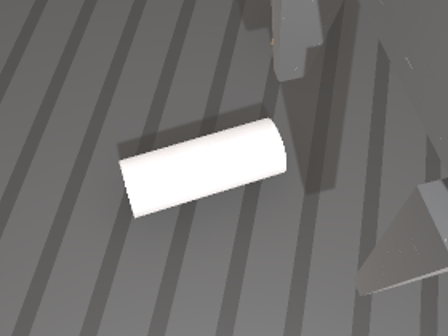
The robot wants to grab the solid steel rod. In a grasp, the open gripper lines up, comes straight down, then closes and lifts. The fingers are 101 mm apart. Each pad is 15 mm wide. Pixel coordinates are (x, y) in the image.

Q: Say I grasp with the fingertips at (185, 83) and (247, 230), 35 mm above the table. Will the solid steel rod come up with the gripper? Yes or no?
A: No
